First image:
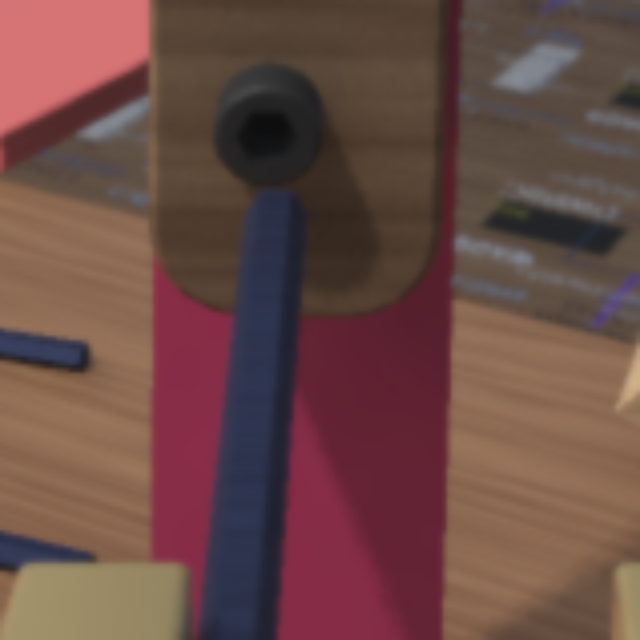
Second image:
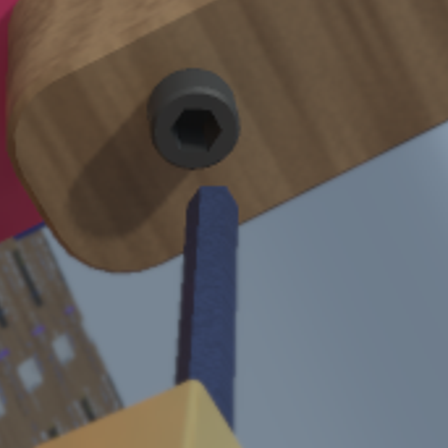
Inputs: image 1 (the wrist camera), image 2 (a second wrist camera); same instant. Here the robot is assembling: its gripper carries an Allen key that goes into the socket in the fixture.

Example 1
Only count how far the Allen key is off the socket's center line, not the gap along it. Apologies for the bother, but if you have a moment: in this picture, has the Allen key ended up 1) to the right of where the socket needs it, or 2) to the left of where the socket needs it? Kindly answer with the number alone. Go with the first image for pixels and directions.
1
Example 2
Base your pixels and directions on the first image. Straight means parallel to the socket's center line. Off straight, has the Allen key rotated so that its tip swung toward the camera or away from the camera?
Toward the camera
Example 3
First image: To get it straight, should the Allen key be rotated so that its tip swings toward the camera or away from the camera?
Away from the camera
